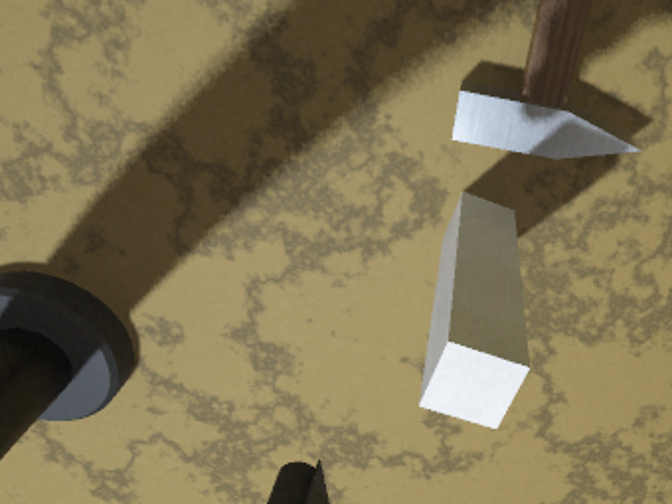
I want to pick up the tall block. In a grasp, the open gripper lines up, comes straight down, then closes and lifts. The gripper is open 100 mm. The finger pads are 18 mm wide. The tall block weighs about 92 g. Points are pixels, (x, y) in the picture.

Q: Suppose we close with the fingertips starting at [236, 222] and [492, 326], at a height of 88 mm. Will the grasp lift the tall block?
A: No
